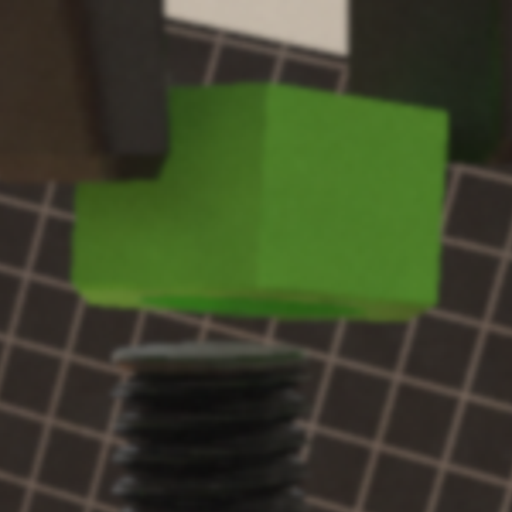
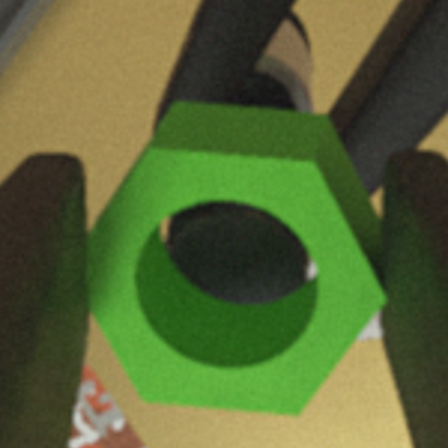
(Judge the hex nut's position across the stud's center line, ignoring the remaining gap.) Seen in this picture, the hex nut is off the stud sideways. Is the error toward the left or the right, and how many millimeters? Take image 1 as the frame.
Toward the right, 2.3 mm
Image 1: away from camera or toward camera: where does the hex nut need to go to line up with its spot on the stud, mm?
away from camera, 5.1 mm
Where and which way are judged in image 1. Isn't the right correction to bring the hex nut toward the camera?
No
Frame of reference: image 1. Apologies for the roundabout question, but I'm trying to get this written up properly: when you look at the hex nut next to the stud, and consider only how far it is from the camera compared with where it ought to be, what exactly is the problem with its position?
It's too close to the camera
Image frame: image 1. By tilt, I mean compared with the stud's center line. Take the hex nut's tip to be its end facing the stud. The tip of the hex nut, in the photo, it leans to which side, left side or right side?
left
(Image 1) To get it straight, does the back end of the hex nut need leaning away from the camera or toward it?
Toward the camera
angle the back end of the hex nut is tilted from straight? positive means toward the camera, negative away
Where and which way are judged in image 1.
-6.5°
